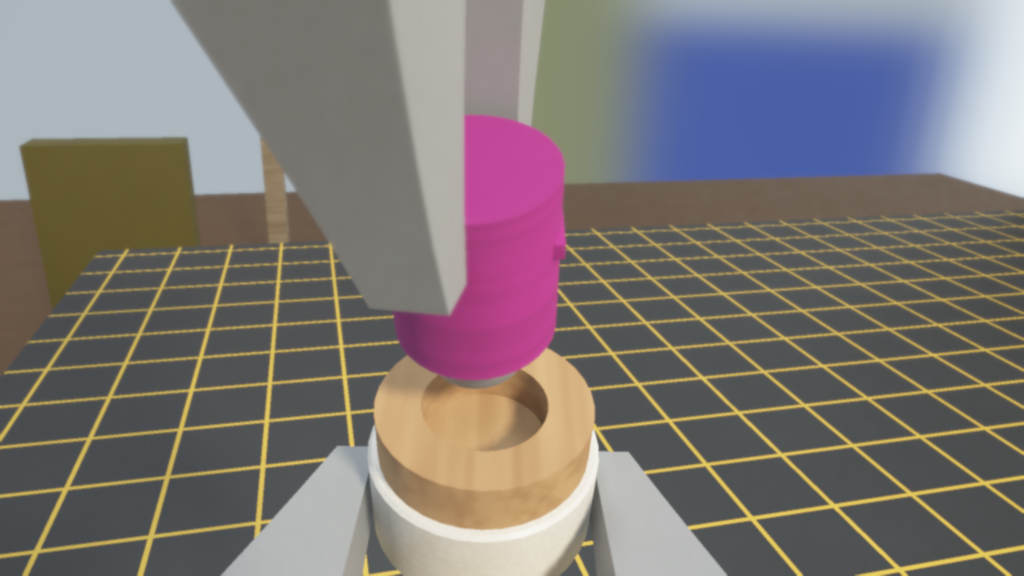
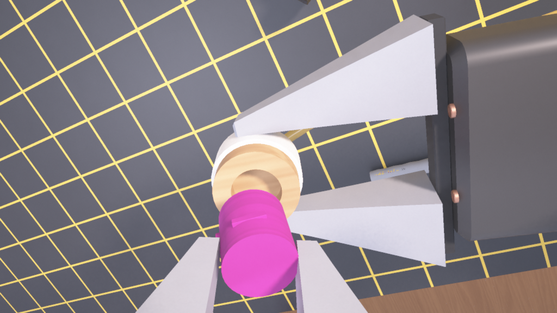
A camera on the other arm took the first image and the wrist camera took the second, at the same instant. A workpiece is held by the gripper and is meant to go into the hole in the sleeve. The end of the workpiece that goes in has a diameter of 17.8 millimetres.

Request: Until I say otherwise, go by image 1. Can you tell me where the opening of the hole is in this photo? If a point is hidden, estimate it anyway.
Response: (485, 403)
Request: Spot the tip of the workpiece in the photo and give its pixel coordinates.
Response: (477, 352)
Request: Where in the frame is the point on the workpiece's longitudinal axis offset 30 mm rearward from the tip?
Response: (469, 183)
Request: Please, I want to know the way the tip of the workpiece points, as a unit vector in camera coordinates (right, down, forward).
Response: [0.00, 0.73, 0.69]
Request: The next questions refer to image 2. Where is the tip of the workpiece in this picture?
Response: (249, 207)
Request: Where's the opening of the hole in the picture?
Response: (256, 192)
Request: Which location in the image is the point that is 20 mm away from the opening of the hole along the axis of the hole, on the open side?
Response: (254, 221)
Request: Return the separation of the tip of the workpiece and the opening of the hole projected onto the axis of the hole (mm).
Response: 7.6 mm
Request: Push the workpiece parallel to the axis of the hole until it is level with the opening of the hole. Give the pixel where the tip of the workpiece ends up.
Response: (250, 196)
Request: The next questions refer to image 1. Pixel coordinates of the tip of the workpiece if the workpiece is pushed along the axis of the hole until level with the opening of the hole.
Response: (476, 390)
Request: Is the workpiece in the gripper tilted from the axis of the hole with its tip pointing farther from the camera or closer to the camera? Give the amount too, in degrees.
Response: farther, 8°
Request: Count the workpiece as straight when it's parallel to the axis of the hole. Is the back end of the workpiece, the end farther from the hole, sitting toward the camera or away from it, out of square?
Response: Toward the camera
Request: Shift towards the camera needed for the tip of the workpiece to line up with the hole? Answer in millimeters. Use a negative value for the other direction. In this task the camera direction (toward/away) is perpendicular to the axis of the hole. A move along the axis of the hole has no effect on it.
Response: +2.6
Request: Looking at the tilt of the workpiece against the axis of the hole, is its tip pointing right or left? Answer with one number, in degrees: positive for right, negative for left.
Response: +2
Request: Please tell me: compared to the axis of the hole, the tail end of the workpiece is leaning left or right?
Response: left
